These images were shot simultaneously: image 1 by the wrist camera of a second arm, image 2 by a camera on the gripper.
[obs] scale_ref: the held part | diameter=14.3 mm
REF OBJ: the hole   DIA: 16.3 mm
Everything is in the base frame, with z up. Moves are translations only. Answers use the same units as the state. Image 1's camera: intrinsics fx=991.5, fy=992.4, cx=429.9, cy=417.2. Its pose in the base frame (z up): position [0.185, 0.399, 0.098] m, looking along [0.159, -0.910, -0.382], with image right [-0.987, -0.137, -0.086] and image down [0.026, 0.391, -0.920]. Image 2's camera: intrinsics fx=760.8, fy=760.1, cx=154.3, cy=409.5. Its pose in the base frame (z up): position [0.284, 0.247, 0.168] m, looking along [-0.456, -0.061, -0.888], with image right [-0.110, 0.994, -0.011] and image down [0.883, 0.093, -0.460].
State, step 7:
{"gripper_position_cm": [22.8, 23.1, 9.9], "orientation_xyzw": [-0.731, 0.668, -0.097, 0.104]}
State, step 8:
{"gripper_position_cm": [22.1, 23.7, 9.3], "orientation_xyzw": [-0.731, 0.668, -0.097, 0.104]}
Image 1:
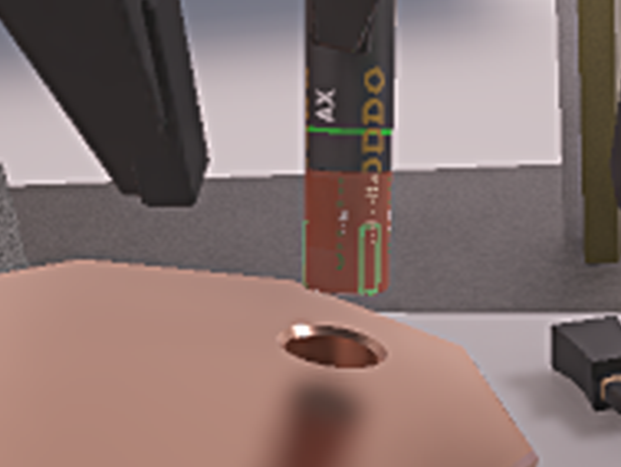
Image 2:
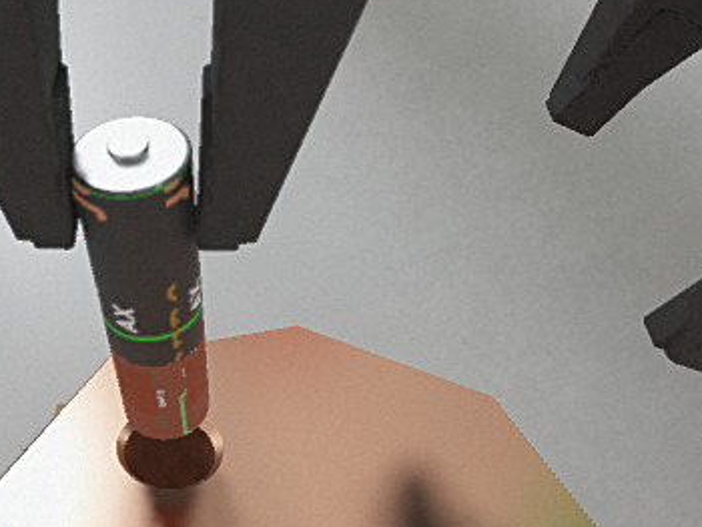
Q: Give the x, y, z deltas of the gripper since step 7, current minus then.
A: [-0.7, 0.6, -0.6]

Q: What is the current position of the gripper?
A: [22.1, 23.7, 9.3]

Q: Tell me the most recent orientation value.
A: [-0.731, 0.668, -0.097, 0.104]
